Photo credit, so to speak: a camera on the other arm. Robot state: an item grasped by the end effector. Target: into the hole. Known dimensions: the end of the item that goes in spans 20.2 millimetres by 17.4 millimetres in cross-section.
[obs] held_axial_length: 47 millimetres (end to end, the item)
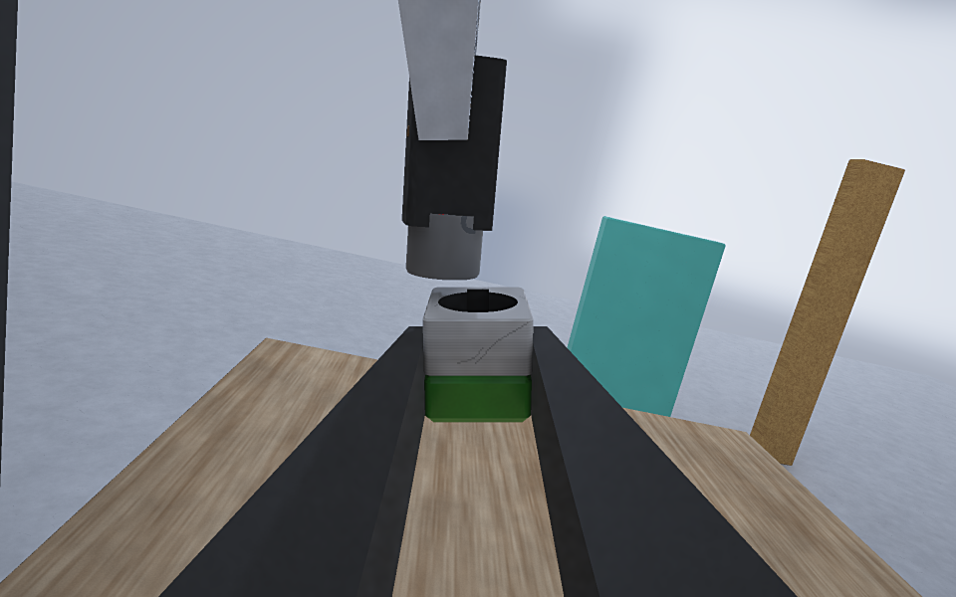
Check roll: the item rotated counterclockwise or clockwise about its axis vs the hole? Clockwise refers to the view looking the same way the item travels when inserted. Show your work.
Across its tip, its midline runs from (407, 271) to (476, 274)
Matched to the hole, that would run from (407, 270) to (477, 276)
So it's rolled about 12° counterclockwise
=> counterclockwise
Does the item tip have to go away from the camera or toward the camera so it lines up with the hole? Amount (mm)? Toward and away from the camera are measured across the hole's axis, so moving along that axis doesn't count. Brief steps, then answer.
Tip at (442, 273), hole at (477, 301)
Gap along the axis ≈ 5.4 mm
Pushed straight in, it lands at (443, 295)
Its miss has a component of 5.9 px away from the camera
Scale that way ≈ 1.09 px/mm
Offset = 5.9 / 1.09 = 5.4 mm
=> toward, 5.4 mm
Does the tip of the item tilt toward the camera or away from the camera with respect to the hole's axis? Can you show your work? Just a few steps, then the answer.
If it were straight, the item would be seen about 78° from end-on
It's seen about 80° from end-on
Its tail end leans 80 - 78 = 2° away from the camera, so its tip points toward the camera
=> toward
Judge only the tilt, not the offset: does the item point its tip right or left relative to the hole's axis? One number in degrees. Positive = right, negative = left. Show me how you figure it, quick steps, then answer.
Tip at (442, 273)
20 mm back along its center line: (448, 187)
If it were straight, that would be at (441, 187)
The difference has a component of 7.3 px right
At about 4.41 px/mm, that's 7.3 / 4.41 = 1.7 mm
Its tail end leans asin(1.7 / 20) = 5° that way, so its tip points left
=> -5
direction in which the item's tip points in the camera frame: [-0.08, 0.97, 0.21]
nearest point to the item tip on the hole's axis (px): (477, 278)
